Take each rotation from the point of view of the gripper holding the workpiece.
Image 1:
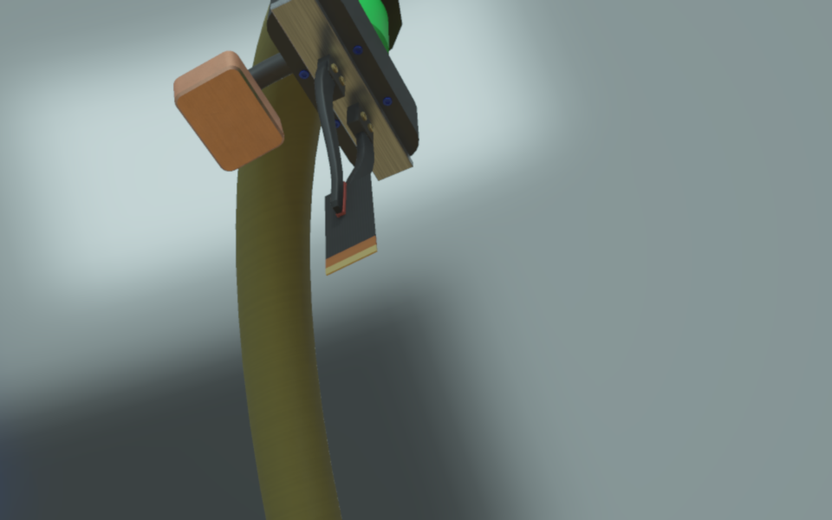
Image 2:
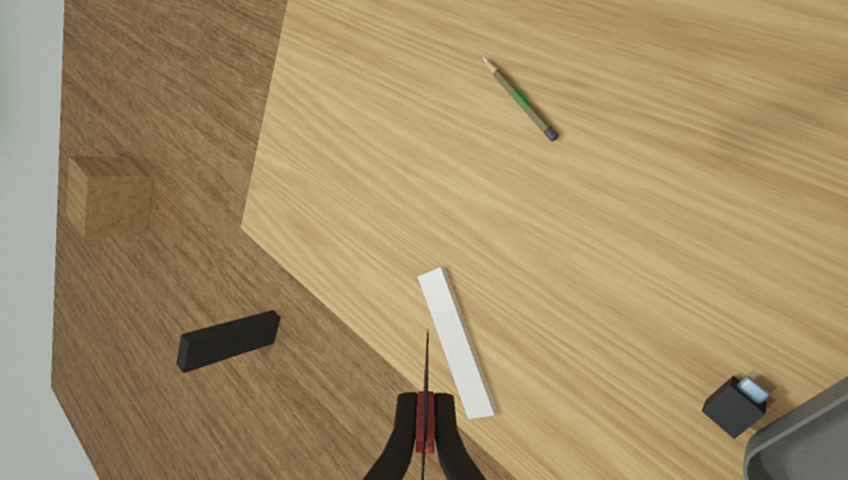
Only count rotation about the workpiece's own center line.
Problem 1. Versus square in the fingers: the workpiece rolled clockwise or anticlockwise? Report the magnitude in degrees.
3° clockwise
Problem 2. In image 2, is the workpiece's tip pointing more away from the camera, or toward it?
Away
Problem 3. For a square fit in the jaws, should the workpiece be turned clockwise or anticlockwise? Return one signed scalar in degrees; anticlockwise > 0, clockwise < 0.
3
